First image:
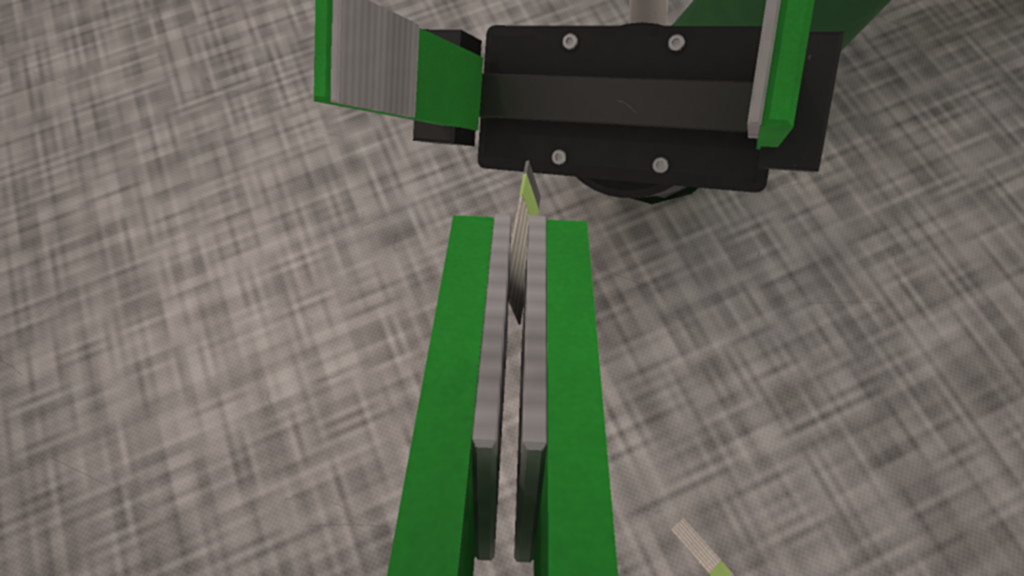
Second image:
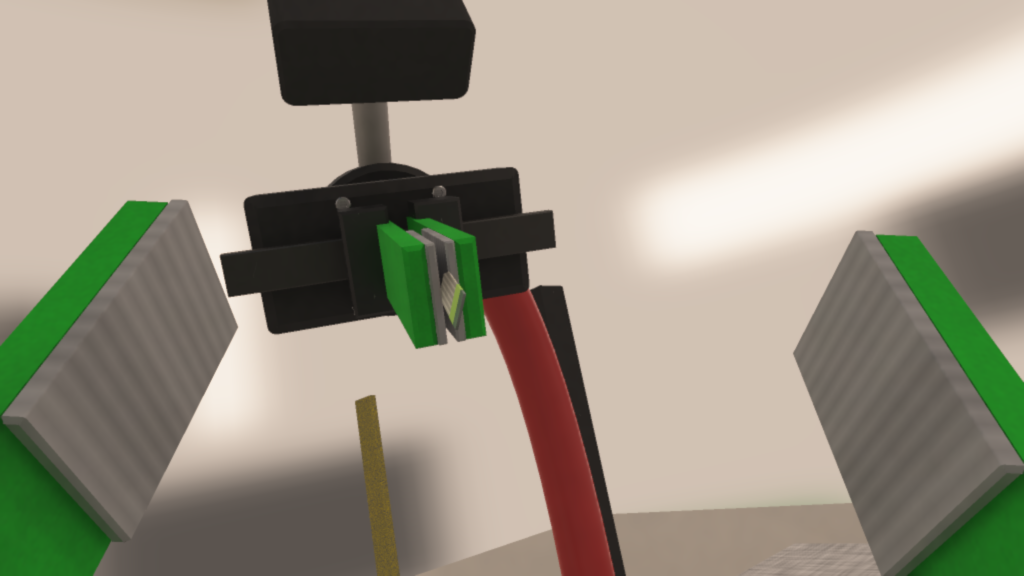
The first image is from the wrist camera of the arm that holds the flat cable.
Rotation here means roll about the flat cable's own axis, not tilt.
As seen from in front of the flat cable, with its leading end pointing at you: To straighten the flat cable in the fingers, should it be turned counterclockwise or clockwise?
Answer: Counterclockwise
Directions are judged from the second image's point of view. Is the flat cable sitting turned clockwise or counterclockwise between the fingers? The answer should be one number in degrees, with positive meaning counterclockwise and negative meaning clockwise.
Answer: -19.3
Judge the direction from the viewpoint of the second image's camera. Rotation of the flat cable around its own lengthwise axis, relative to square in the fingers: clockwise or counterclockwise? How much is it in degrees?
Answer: Clockwise, 19.3°
